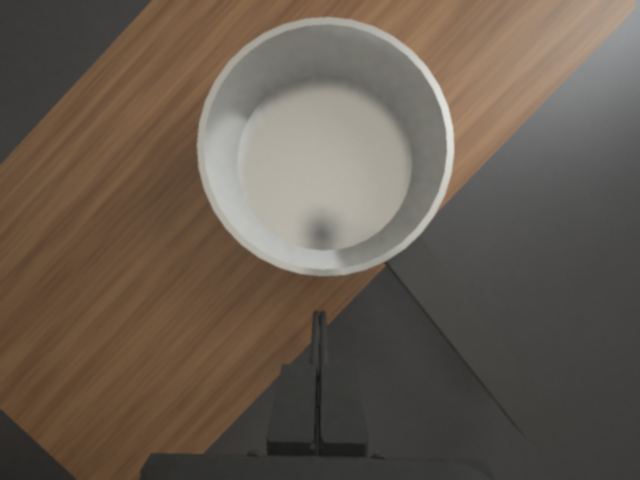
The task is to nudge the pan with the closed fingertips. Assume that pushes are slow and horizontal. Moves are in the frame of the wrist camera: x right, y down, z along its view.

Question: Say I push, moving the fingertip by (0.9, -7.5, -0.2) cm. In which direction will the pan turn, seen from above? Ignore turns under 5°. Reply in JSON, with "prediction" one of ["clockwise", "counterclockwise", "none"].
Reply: {"prediction": "none"}
